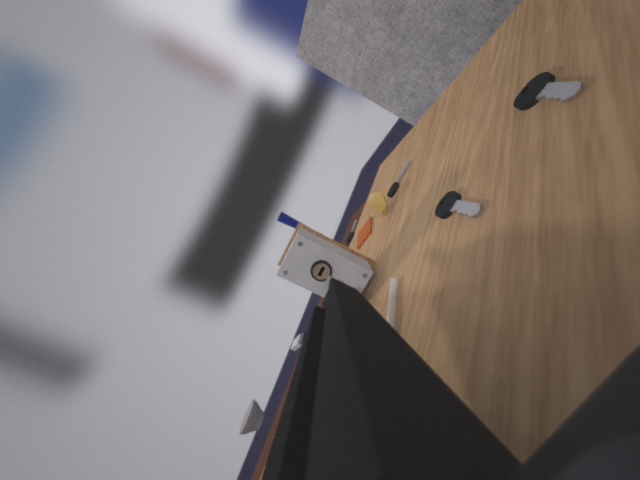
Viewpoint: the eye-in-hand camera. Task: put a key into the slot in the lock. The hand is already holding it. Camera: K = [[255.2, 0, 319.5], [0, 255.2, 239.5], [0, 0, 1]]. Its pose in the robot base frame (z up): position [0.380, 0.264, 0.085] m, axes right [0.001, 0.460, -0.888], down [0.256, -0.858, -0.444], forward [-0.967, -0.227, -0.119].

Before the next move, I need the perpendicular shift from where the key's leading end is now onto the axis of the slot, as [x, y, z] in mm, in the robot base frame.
[0.0, -3.1, 3.8]
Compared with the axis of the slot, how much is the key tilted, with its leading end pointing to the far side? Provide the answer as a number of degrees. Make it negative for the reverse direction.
7
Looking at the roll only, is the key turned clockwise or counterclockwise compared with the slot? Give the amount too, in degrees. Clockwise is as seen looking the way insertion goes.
0°
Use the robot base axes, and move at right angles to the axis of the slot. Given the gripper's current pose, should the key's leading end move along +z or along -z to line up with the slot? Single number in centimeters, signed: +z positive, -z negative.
0.38
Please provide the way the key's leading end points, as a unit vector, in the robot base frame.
[-0.99, -0.13, -0.03]
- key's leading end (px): (327, 279)
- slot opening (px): (321, 271)
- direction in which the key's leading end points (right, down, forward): [-0.04, -0.14, 0.99]
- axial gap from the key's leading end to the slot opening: 1.85 cm
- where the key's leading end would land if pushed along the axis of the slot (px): (327, 270)
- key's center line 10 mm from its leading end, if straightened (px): (328, 285)
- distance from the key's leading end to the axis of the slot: 0.49 cm
